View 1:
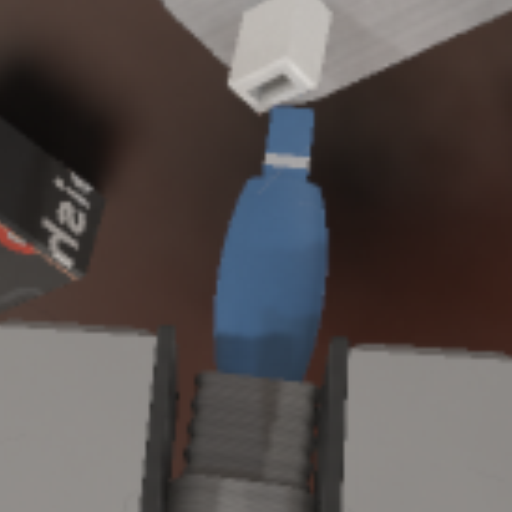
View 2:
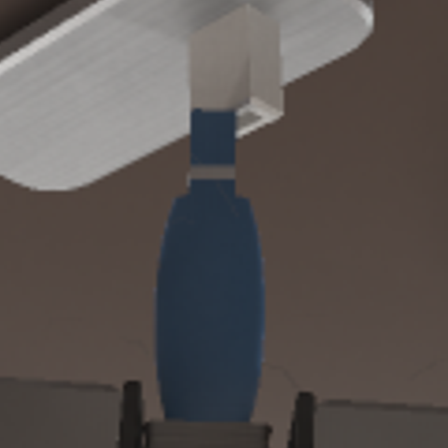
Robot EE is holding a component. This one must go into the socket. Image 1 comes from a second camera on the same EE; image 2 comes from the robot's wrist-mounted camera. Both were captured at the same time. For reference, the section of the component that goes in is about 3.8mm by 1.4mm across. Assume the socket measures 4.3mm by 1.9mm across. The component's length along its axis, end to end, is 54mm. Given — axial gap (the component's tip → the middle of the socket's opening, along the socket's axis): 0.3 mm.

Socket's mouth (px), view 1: (271, 89)
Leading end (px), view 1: (293, 112)
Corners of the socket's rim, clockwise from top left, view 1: (246, 91), (283, 73), (297, 86), (259, 104)
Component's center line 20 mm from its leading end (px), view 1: (268, 301)
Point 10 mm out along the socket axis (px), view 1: (252, 178)
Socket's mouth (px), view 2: (237, 124)
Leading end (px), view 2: (213, 113)
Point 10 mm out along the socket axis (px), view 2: (242, 230)
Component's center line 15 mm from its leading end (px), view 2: (210, 276)
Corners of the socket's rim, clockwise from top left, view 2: (211, 129), (249, 110), (263, 118), (225, 137)
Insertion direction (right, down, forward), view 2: [-0.02, -0.96, 0.28]
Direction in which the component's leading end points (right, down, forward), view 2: [0.04, -0.95, 0.30]
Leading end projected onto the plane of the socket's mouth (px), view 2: (213, 110)
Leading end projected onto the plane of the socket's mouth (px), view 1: (293, 110)
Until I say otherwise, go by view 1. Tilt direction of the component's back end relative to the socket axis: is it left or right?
Right
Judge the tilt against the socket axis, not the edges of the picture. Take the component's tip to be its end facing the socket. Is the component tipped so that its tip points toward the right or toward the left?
Its tip points toward the left.
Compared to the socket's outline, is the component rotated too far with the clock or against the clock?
with
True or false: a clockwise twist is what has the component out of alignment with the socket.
True
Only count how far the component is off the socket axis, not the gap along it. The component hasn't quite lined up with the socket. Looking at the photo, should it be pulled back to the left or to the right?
It should be pulled back to the left.
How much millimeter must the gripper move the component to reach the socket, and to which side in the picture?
2.3 mm to the left
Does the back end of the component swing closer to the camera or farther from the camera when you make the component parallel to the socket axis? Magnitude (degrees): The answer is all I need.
1 degree closer
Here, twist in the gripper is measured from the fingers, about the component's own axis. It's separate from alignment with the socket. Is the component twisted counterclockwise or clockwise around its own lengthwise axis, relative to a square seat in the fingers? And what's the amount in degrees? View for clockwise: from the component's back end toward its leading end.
Hard to tell from this view: somewhere between 7 degrees clockwise and 23 degrees counterclockwise. I'd look again from closer, or from another side.
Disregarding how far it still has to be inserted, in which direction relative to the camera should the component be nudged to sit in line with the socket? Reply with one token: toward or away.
toward
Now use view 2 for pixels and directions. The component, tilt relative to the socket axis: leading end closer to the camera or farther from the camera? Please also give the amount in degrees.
2 degrees farther
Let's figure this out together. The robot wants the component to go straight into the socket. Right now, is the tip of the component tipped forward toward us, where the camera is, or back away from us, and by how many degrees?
Back away from us, 2 degrees.
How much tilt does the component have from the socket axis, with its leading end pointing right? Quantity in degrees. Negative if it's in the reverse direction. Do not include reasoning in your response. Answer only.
3
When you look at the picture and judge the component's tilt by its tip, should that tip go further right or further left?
The tip should go further left.
